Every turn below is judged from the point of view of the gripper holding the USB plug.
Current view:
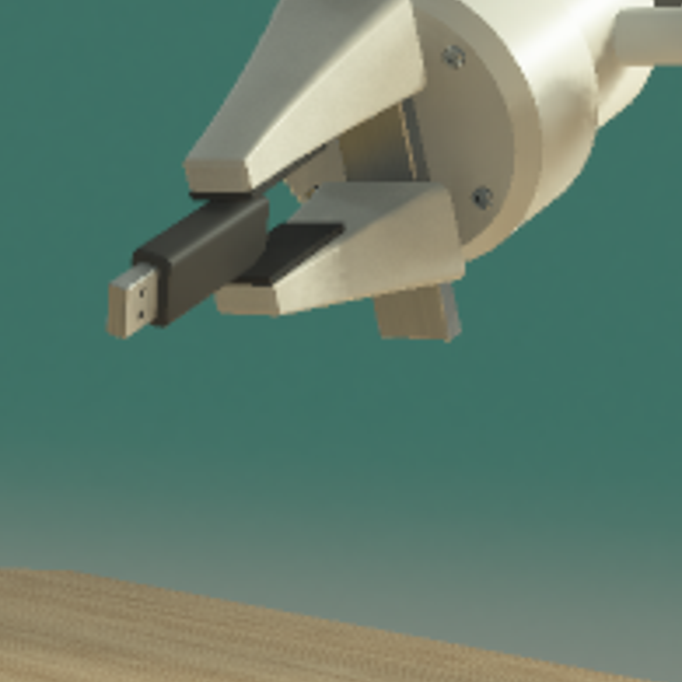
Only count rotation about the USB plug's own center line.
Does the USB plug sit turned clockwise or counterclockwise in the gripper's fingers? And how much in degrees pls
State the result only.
17.5° counterclockwise
